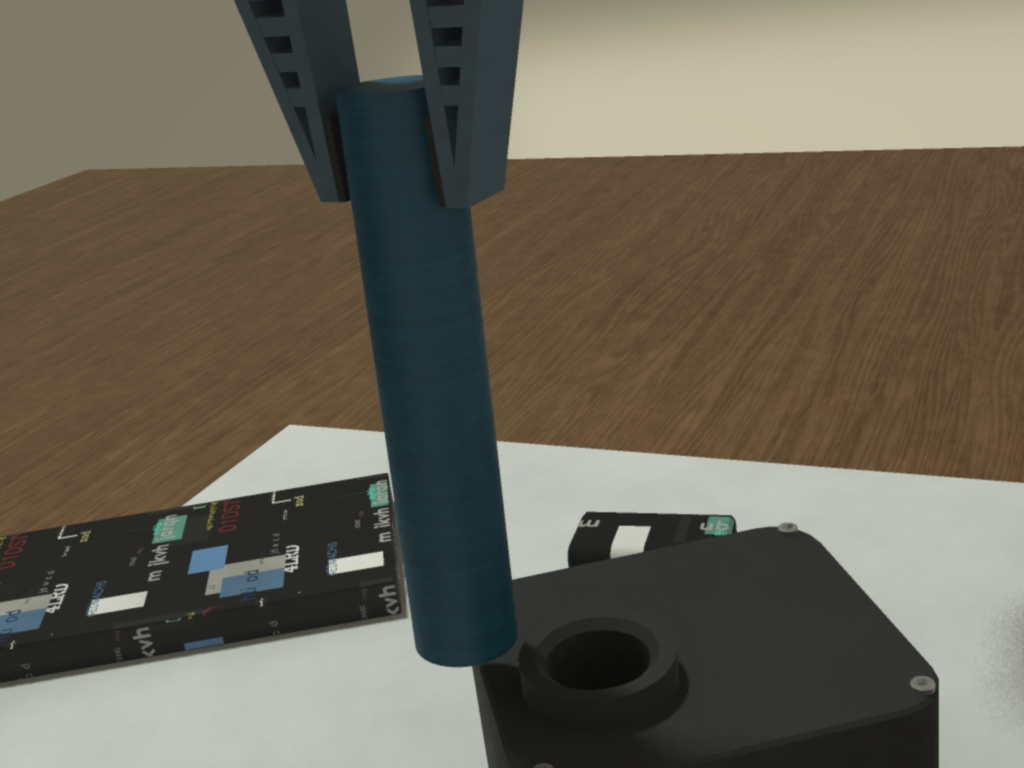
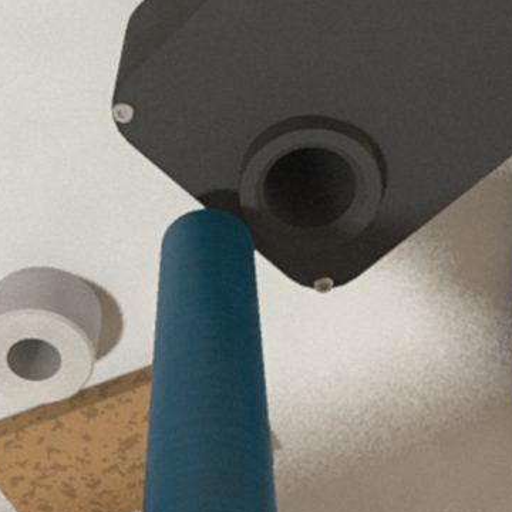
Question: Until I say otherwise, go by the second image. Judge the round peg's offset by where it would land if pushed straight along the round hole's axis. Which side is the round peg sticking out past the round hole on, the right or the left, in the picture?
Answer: left
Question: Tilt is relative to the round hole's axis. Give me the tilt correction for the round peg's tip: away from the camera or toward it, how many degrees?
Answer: Toward the camera, 2°
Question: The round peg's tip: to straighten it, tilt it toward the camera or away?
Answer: Toward, by 2°.
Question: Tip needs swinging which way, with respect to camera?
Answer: Toward the camera.
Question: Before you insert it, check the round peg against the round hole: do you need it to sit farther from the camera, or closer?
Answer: Closer
